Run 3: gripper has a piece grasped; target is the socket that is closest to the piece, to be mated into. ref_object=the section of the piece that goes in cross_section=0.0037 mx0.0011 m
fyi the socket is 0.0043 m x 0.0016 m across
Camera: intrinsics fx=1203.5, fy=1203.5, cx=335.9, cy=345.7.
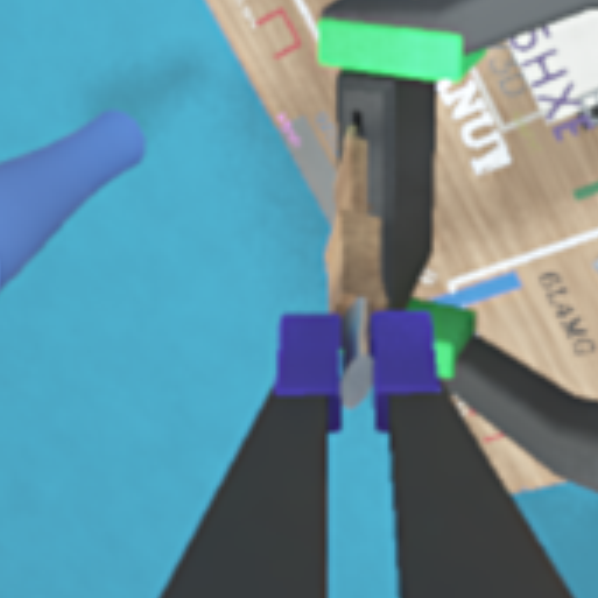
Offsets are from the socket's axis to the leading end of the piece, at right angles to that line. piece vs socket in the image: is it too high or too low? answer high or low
low
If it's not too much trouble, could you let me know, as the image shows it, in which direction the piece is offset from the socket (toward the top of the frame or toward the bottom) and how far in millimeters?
Toward the bottom of the frame, 1.4 mm
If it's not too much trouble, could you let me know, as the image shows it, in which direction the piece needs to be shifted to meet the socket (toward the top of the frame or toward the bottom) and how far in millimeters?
Toward the top of the frame, 1.4 mm
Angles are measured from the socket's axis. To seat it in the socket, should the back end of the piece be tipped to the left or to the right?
left
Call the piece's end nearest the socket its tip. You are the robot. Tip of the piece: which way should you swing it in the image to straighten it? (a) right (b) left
a
